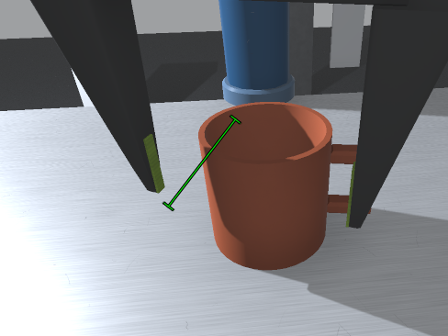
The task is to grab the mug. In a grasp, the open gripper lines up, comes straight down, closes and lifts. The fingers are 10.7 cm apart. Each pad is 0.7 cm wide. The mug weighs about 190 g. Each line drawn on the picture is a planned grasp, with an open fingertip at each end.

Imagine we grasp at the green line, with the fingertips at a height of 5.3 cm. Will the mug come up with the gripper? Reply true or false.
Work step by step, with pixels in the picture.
Open fingertips: [168, 206] and [235, 119]
Way in: clear.
The fingers overlap it by 2.5 cm from their tips.
They meet a corner or a slope.
That's too steep for friction to hold.
Answer: false
